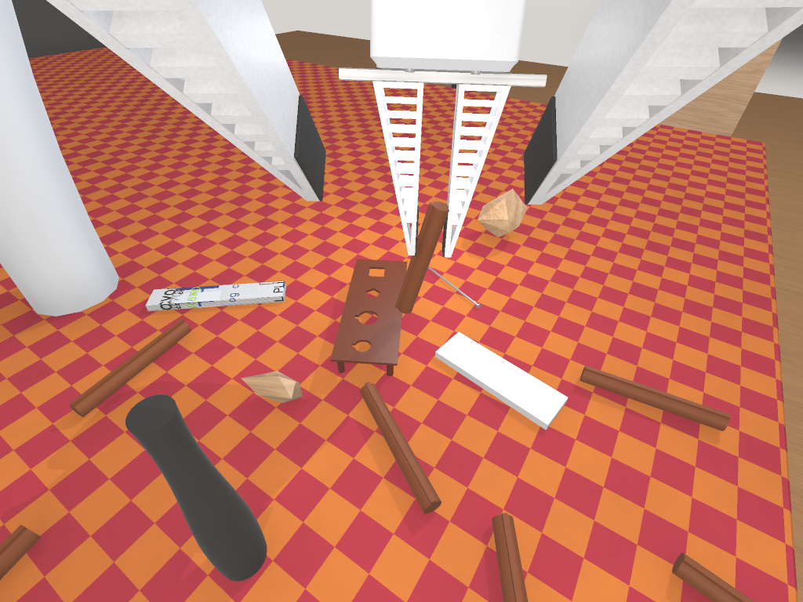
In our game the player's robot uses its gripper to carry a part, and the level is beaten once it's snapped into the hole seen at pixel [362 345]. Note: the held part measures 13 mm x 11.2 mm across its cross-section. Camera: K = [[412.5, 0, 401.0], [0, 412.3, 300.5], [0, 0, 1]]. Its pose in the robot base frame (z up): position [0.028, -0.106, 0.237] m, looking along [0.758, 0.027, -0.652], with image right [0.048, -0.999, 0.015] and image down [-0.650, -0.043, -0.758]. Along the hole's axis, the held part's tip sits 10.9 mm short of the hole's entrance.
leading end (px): x=404, y=308
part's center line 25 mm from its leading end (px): x=413, y=283
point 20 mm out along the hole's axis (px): x=361, y=325
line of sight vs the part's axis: 50°
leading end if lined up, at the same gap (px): x=361, y=334
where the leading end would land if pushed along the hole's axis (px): x=404, y=319

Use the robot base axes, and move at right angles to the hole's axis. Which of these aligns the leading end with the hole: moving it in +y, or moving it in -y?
+y

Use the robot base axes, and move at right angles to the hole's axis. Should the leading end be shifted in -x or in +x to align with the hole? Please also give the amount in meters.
-x, 0.0295 m

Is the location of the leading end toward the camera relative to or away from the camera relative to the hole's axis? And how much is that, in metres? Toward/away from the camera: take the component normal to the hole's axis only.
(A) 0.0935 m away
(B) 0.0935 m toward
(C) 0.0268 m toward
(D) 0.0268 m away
D

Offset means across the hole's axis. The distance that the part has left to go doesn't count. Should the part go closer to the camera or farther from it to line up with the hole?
Closer

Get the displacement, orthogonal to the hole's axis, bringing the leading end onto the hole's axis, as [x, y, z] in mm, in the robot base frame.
[-29.5, 29.0, 0.0]

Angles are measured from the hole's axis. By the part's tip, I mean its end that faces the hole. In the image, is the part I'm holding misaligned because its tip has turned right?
No

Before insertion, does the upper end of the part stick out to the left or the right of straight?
right

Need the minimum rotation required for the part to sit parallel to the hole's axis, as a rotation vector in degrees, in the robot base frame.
[-14, 0, 0]

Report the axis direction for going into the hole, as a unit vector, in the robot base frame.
[0.00, 0.00, -1.00]

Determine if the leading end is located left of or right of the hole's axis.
right
